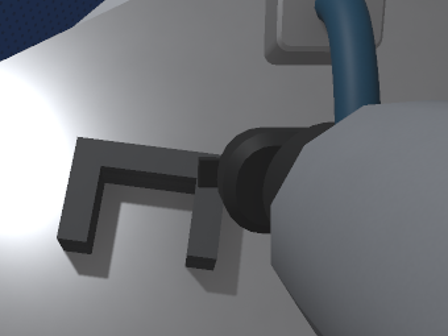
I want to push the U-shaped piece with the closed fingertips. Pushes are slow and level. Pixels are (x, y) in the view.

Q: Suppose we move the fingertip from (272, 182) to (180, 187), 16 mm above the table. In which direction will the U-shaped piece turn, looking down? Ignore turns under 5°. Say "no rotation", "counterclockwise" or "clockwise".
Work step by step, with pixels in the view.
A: In the view, it goes mostly left.
The center of mass is at (147, 192).
The push's line passes through the center of mass.
Pushing left, through the center of mass, slides it with almost no turn.
Answer: no rotation
